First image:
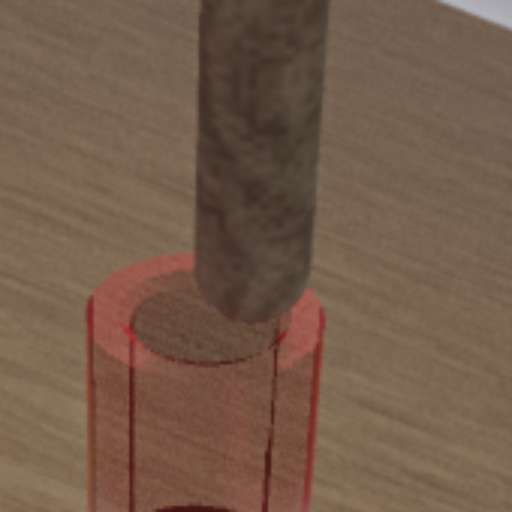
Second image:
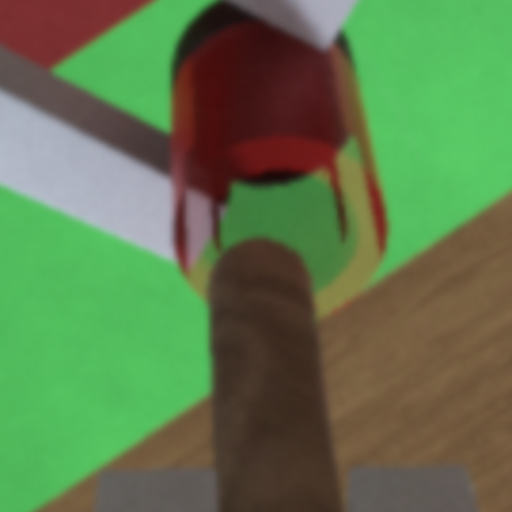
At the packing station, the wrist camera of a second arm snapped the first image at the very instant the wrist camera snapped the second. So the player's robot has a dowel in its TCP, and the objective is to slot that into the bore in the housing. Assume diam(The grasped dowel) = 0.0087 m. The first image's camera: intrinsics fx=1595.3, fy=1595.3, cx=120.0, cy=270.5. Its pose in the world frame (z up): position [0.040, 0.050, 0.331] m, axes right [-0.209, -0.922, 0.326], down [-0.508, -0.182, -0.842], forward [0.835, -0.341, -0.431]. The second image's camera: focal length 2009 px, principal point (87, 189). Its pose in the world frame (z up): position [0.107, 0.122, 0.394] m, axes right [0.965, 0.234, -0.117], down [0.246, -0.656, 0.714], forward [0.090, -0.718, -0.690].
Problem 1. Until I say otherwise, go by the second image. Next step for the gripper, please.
Shift the dowel 2.1 mm right and 2.7 mm toward the camera. Then slide it straight in.
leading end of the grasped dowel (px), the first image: (250, 313)
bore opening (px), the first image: (204, 313)
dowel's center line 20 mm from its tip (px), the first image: (261, 70)
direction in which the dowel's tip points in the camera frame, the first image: [0.00, 0.85, 0.52]
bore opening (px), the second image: (280, 233)
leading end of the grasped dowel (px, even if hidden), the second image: (257, 264)
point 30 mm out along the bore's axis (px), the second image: (302, 435)
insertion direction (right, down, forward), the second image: [0.03, -0.45, 0.89]
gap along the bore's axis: 0.2 mm
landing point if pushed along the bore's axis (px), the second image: (257, 264)
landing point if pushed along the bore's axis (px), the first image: (250, 314)
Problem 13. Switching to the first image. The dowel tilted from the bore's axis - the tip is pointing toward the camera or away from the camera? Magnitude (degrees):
0 deg
